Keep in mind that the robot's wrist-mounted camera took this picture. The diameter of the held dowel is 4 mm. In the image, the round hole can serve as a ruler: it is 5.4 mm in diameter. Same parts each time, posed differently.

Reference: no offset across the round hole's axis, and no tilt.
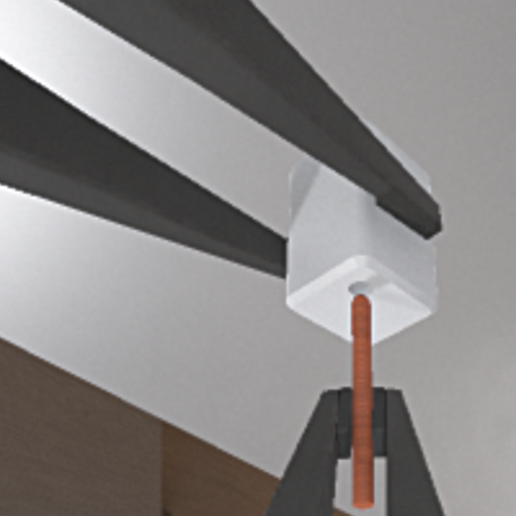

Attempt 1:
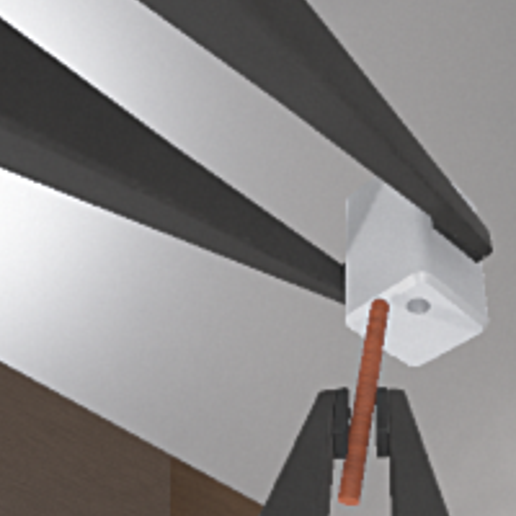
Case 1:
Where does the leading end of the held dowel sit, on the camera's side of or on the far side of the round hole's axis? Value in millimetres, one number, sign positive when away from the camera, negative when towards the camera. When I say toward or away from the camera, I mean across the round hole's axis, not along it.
-4.2

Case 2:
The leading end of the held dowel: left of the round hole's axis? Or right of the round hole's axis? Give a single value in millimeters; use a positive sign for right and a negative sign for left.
-8.0

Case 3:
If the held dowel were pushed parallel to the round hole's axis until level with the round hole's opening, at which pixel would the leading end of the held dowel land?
[380, 293]
